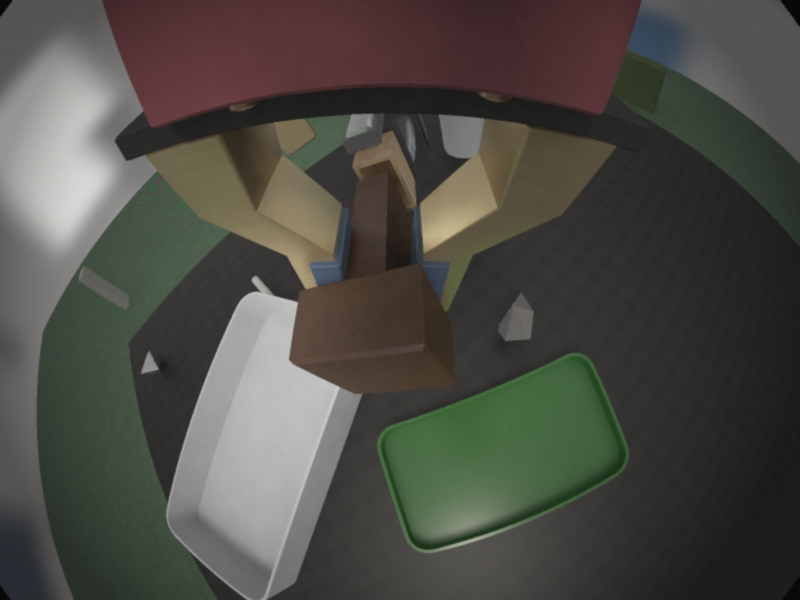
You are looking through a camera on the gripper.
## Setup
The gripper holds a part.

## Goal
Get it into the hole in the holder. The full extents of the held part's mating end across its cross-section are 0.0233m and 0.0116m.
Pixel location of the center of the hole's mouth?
(386, 187)

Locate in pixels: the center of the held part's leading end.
(385, 197)

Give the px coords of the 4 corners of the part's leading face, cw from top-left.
(362, 180), (386, 172), (406, 212), (384, 218)

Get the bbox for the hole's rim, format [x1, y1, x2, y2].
[358, 159, 411, 212]

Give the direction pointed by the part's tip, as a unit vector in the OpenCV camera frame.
[0.00, -0.87, 0.50]

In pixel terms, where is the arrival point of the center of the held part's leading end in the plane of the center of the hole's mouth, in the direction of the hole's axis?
(385, 187)

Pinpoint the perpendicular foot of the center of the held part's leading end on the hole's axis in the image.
(385, 196)

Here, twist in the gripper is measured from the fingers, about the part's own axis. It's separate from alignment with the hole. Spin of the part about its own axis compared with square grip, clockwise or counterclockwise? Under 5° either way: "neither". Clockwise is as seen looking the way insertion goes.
counterclockwise

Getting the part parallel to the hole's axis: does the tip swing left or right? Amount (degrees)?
0°

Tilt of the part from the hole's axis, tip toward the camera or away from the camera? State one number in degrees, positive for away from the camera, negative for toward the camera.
0

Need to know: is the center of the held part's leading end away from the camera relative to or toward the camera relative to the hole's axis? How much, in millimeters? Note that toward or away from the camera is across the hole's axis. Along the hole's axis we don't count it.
0.2 mm away

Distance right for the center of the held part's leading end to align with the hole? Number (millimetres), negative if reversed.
0.2

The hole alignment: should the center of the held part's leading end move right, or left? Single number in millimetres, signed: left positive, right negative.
-0.2
